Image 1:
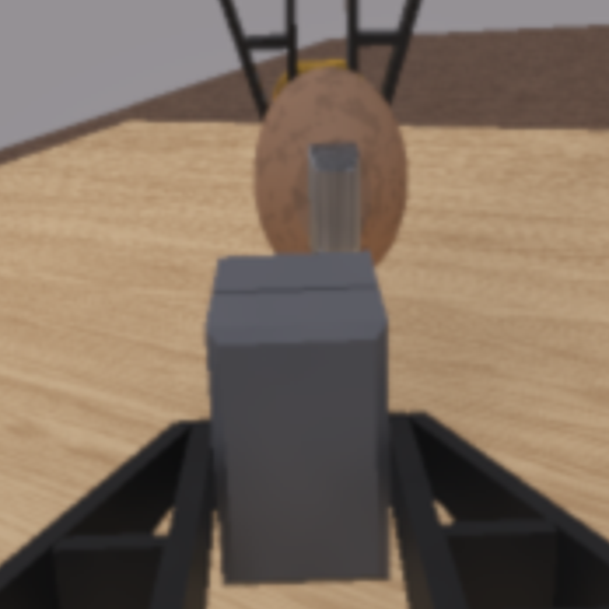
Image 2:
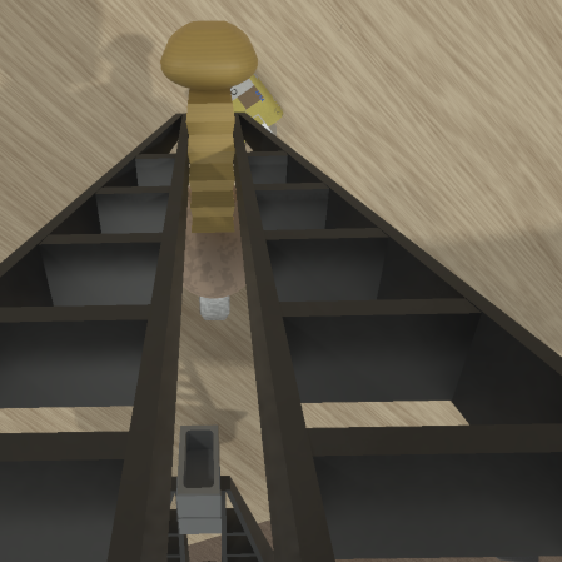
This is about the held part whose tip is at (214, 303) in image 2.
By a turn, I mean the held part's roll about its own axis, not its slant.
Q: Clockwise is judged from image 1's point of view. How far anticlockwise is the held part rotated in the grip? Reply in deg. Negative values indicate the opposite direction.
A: 0
